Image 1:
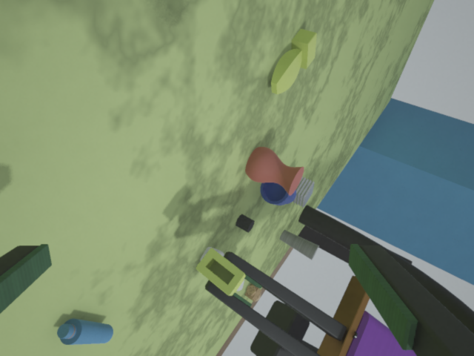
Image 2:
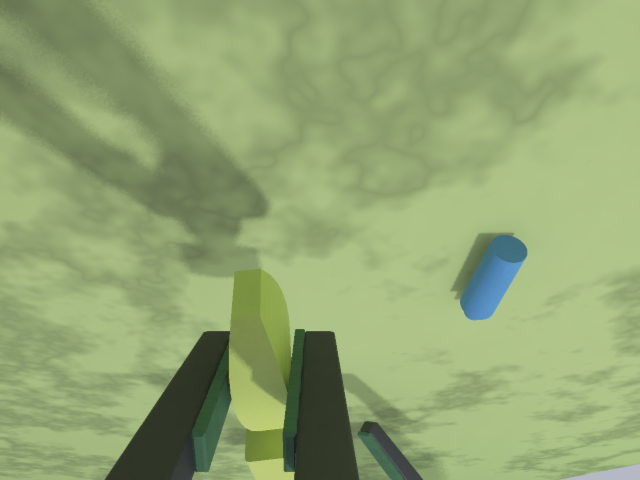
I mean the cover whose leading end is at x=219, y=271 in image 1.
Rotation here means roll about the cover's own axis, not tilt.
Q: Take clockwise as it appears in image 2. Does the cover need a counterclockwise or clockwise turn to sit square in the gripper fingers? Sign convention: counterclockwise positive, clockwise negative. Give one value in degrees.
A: -5.2
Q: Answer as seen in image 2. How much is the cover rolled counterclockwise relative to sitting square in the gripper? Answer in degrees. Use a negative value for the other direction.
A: +5.2
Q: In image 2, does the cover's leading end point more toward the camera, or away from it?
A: away
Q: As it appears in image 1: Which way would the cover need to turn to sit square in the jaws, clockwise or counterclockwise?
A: counterclockwise
